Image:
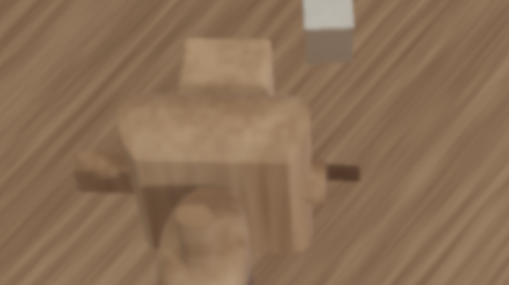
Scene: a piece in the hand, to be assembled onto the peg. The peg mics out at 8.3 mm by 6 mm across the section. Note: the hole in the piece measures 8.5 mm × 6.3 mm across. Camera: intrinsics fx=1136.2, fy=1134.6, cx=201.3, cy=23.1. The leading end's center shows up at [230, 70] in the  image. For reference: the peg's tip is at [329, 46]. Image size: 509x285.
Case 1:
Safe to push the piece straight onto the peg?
Not yet. Swing the piece's back end 4 degrees right and 8 degrees away from the camera, pivoting on its leading end. Shift the piece 13 mm right and 1 mm towards the camera. Then push it straight on.
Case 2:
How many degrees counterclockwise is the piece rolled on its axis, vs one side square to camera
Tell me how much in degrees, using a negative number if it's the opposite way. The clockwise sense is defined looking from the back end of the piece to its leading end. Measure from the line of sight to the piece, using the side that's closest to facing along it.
+7
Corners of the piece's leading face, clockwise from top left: [183, 36], [270, 37], [274, 103], [193, 101]
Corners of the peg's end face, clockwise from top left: [304, 29], [354, 27], [352, 62], [305, 64]
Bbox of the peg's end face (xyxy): [304, 27, 354, 64]
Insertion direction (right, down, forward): [0.01, -0.83, 0.55]
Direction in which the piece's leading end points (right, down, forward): [0.09, -0.74, 0.66]
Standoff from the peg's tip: 3 mm
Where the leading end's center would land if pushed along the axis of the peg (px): [230, 52]
